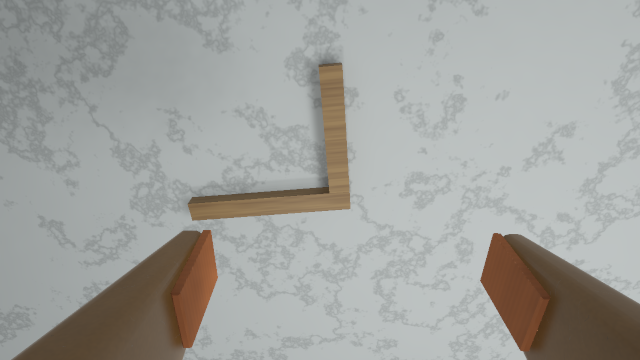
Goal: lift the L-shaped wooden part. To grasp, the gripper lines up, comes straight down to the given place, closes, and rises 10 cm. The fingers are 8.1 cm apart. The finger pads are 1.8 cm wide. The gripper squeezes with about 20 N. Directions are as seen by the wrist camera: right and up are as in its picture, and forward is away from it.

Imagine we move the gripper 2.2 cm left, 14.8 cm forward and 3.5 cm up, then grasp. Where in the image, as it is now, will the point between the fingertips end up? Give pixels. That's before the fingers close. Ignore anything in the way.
(302, 162)

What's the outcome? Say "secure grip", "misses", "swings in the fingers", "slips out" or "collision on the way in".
secure grip

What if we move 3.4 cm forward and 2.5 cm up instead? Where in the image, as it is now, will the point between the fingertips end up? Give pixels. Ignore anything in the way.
(343, 173)

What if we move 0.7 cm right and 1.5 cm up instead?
(372, 204)

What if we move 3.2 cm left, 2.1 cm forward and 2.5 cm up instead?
(257, 174)

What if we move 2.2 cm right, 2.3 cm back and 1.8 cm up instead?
(451, 200)

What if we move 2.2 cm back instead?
(358, 274)

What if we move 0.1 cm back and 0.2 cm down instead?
(352, 264)
